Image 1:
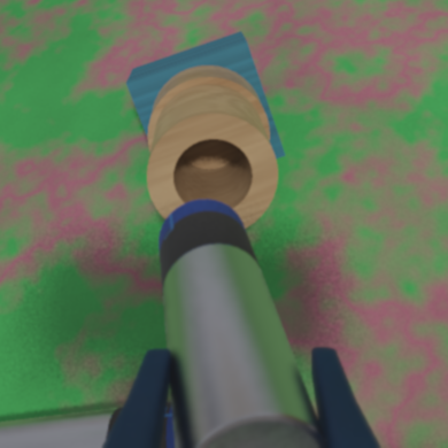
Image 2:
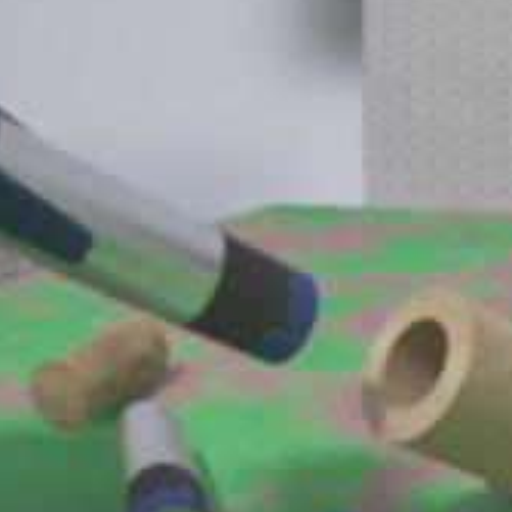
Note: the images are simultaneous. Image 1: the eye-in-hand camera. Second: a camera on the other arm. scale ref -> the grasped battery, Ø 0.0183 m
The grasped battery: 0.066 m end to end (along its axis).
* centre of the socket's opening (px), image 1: (213, 176)
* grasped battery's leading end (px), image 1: (202, 239)
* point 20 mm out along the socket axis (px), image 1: (216, 207)
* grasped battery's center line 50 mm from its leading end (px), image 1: (238, 397)
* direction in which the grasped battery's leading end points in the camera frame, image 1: [-0.18, -0.25, 0.95]
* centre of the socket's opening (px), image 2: (413, 363)
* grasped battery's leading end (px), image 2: (288, 319)
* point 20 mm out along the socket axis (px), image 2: (334, 324)
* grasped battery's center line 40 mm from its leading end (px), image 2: (102, 233)
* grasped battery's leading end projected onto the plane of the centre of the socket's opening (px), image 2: (396, 371)
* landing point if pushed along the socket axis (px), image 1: (200, 192)
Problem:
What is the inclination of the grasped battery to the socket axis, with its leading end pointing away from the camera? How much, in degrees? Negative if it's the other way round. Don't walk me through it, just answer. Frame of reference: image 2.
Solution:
4
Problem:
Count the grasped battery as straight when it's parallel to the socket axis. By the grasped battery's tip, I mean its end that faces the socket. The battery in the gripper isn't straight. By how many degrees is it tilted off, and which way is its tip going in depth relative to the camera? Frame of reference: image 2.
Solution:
4°, tip away from the camera
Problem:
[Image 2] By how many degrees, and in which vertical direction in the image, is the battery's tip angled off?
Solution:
2° up
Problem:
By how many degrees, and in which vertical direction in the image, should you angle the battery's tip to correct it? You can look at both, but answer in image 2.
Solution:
2° down
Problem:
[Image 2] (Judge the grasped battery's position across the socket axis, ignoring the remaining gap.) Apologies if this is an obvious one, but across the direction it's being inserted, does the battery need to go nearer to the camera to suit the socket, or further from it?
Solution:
nearer
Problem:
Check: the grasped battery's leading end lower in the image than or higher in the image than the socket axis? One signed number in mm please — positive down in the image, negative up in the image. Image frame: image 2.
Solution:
2.9
